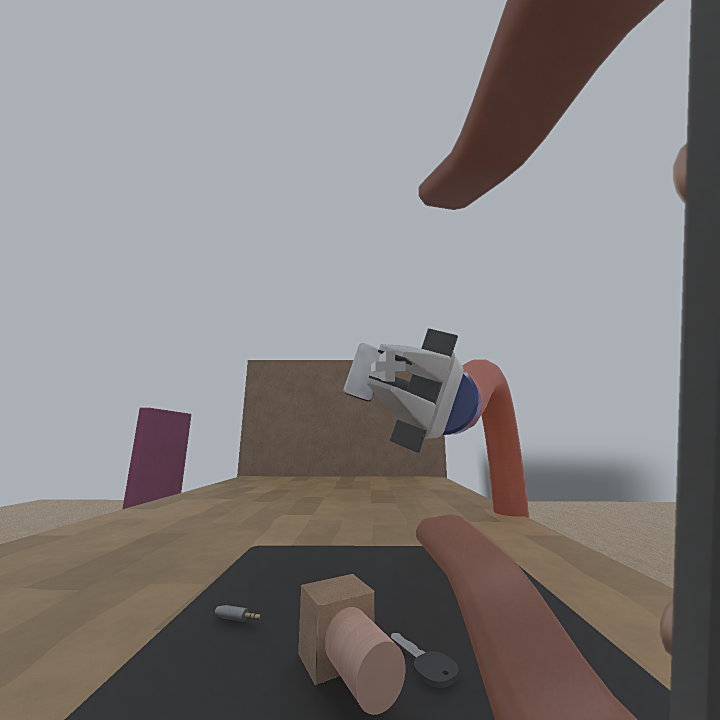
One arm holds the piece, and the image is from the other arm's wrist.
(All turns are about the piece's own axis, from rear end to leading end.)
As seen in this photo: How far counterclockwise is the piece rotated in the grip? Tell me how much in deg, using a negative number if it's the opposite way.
19
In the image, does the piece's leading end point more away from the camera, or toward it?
toward
